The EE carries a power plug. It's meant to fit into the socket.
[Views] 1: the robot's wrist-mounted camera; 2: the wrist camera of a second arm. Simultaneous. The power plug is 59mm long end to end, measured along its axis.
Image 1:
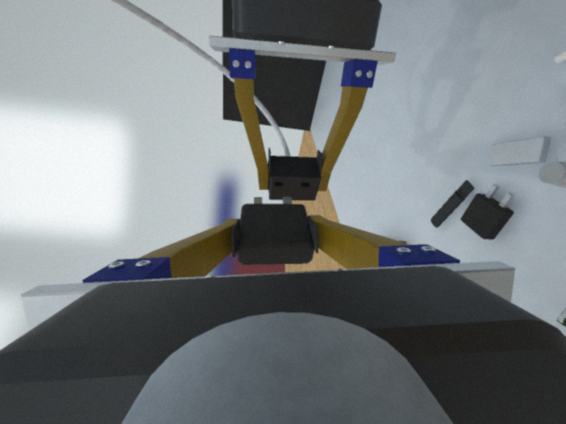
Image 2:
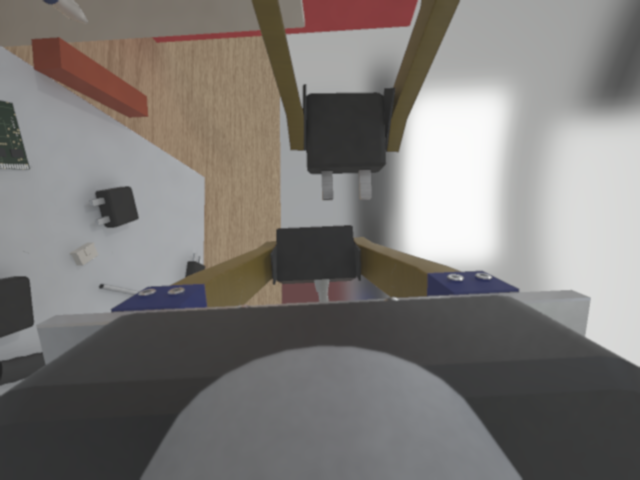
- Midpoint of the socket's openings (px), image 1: (292, 184)
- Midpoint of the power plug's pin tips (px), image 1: (272, 198)
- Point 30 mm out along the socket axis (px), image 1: (295, 212)
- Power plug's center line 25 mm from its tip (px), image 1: (273, 219)
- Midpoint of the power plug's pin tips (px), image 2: (346, 199)
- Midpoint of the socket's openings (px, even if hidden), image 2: (319, 229)
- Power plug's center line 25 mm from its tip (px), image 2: (345, 156)
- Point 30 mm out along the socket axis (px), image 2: (316, 179)
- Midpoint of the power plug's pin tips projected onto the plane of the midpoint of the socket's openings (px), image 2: (348, 227)
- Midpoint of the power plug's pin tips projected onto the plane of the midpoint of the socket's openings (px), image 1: (271, 183)
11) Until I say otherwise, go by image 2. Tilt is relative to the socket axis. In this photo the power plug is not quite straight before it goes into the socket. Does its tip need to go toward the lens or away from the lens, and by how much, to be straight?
Toward the lens, 11°
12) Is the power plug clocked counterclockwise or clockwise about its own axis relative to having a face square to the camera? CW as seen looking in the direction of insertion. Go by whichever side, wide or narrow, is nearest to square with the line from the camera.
Counterclockwise
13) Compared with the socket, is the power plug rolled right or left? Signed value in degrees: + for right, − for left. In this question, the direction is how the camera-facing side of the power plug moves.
+1
